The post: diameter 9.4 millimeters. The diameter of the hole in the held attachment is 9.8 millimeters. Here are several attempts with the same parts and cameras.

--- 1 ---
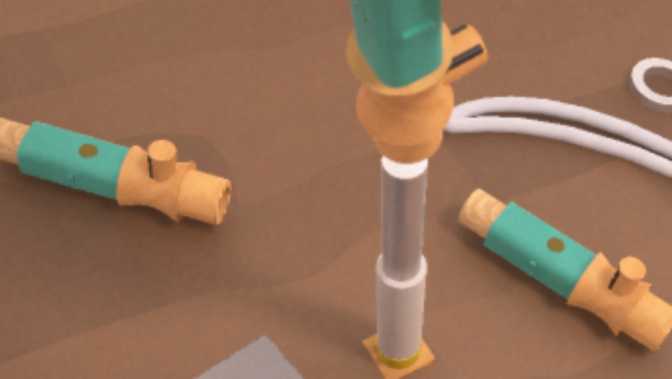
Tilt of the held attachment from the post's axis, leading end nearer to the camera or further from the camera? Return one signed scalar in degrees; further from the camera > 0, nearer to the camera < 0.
9

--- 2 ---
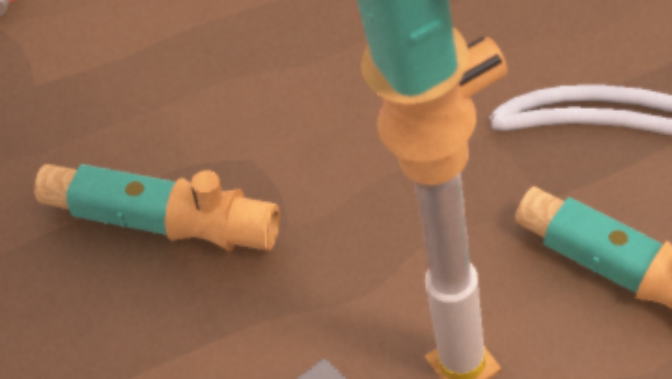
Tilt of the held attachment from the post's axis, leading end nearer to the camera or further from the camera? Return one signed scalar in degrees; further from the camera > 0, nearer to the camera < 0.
2

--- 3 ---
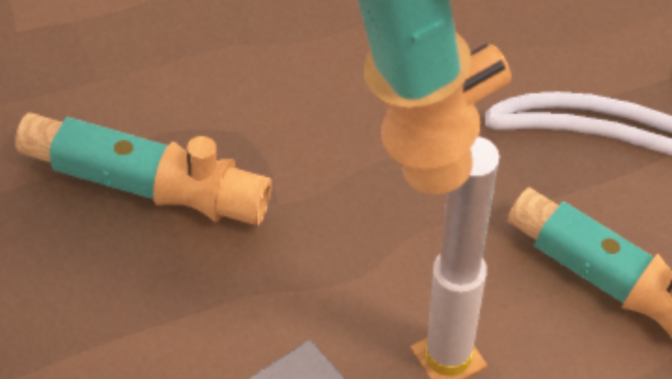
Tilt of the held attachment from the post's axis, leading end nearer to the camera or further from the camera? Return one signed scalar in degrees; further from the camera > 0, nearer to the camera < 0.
1

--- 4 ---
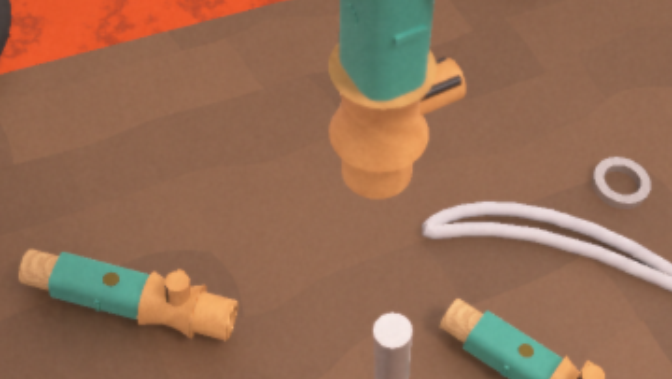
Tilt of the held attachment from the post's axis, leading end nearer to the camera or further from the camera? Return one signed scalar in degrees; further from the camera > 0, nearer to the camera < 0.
-2

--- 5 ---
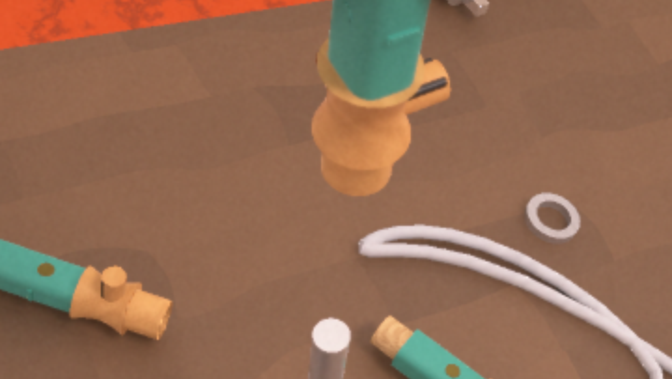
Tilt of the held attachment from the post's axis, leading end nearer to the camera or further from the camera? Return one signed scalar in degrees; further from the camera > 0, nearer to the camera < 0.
0

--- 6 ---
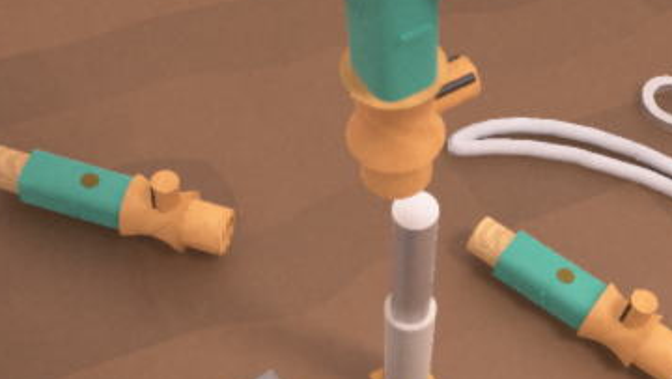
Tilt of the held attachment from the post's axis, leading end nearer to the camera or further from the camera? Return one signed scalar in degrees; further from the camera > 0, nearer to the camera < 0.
-2

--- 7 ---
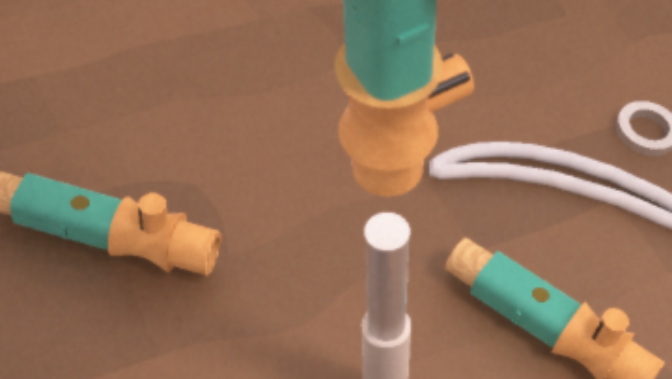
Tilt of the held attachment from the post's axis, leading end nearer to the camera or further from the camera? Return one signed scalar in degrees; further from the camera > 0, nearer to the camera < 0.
0

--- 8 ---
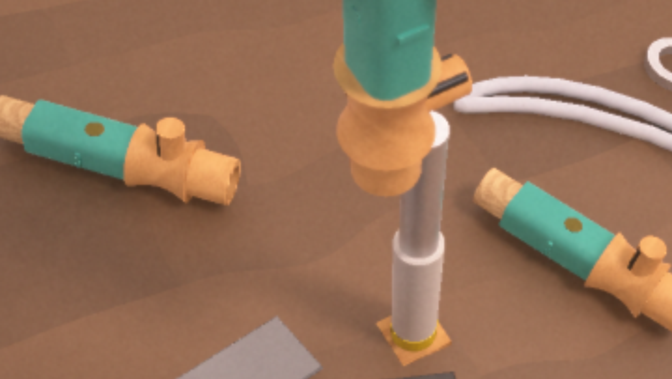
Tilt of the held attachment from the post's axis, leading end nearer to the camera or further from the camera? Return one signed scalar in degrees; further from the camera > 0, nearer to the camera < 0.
0
